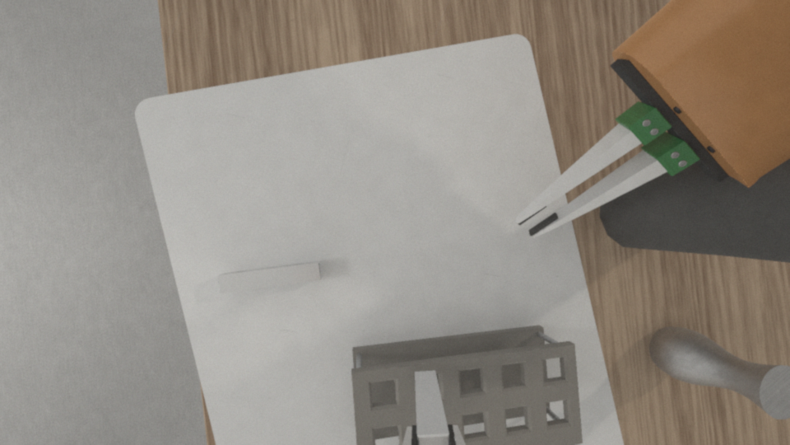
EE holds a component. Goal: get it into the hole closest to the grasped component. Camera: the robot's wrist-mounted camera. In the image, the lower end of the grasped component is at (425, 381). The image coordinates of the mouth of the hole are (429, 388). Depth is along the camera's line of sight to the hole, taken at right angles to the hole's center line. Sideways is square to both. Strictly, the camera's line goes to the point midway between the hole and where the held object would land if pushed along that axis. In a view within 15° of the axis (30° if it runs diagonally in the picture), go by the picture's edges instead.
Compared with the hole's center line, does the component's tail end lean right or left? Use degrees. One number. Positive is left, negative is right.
7
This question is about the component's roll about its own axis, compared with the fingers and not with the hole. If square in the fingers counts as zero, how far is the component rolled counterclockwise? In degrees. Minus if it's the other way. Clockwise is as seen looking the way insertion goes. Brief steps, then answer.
Across its tip, its midline runs from (416, 382) to (435, 380)
Square in the fingers, that would run from (416, 382) to (435, 381)
So it's rolled about 1° counterclockwise
So: 1
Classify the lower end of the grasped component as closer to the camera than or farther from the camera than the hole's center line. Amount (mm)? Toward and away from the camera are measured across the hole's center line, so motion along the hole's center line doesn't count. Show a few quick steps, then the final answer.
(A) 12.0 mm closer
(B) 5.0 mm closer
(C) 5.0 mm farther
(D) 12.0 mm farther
Tip at (425, 381), hole at (429, 388)
Gap along the axis ≈ 11.2 mm
Pushed straight in, it lands at (422, 374)
Its miss has a component of 15.5 px closer to the camera
Scale that way ≈ 1.29 px/mm
Offset = 15.5 / 1.29 = 12.0 mm
So: A
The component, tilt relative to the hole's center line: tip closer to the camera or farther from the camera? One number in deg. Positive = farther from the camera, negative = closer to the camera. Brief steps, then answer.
Tip at (425, 381)
50 mm back along its center line: (430, 416)
If it were straight, that would be at (445, 424)
The difference has a component of 12.8 px closer to the camera
At about 1.73 px/mm, that's 12.8 / 1.73 = 7.4 mm
Its tail end leans asin(7.4 / 50) = 9° that way, so its tip points farther from the camera
So: 9
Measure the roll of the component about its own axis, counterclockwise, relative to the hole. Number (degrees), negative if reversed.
0
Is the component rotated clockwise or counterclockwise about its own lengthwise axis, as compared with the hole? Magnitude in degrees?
0°
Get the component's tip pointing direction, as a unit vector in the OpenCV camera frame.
[0.05, 0.11, 0.99]
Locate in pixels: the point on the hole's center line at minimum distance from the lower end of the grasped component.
(432, 396)
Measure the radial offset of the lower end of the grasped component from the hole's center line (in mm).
12.0 mm
